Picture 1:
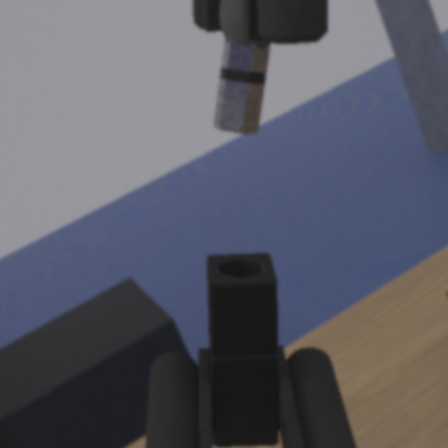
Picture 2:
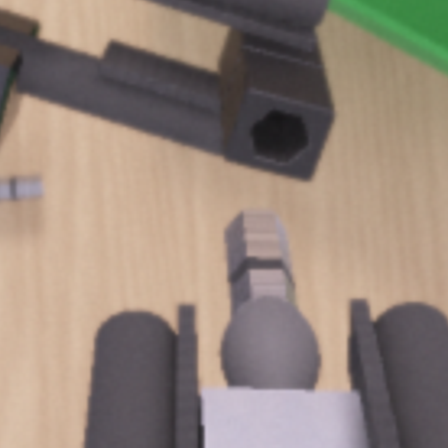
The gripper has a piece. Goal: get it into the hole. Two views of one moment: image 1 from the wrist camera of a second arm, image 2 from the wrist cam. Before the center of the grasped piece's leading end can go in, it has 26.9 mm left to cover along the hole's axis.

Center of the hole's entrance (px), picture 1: [240, 267]
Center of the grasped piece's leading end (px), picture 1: [235, 130]
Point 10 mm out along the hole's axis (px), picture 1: [239, 215]
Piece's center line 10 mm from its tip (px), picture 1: [243, 71]
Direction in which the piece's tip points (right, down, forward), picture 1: [-0.13, 0.98, 0.13]
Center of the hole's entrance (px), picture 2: [279, 137]
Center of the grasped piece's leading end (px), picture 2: [255, 229]
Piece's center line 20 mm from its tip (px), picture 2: [270, 356]
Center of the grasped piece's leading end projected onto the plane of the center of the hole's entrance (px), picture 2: [245, 124]
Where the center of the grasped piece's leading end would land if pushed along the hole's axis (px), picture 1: [238, 279]
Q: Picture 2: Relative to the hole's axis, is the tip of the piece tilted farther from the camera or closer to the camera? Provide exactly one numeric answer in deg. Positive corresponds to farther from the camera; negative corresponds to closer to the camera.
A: -11
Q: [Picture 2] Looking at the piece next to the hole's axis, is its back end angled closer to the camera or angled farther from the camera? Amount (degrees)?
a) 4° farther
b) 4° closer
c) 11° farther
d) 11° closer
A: c
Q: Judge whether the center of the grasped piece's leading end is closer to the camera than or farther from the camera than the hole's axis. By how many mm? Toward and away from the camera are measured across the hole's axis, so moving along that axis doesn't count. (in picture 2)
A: 2.6 mm closer
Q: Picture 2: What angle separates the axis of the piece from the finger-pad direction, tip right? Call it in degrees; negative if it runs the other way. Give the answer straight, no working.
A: -2
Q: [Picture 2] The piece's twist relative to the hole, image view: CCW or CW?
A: CCW
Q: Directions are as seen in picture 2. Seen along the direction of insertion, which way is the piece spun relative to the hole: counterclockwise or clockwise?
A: It's spun counterclockwise.
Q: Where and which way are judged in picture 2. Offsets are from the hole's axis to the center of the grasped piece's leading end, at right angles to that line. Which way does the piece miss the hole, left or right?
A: left
